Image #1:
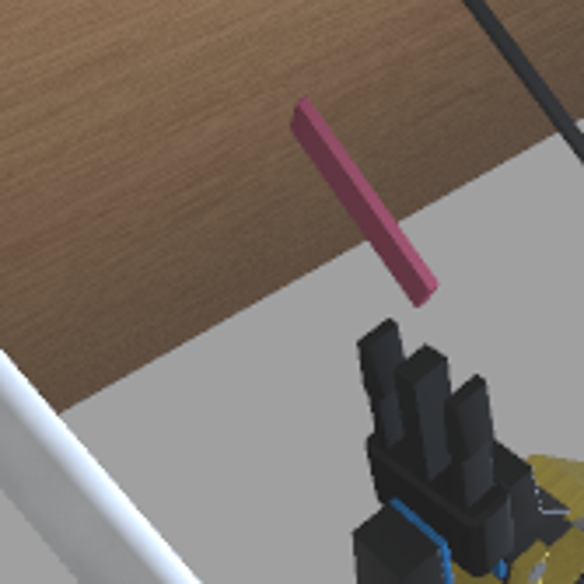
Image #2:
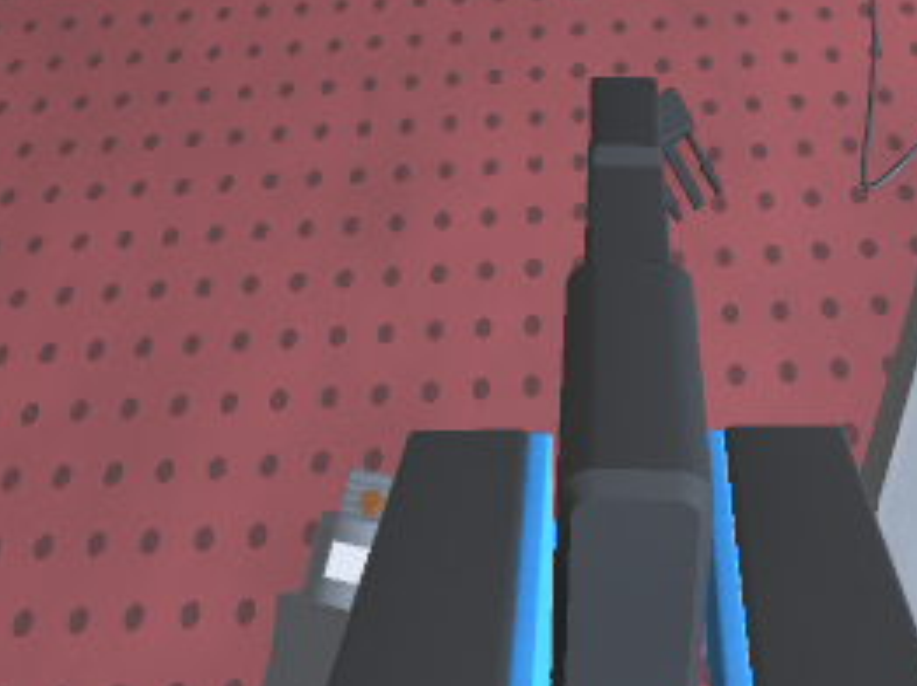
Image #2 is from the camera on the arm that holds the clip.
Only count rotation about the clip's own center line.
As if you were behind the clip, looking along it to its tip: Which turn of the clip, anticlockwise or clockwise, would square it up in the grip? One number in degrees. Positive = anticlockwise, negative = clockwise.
3
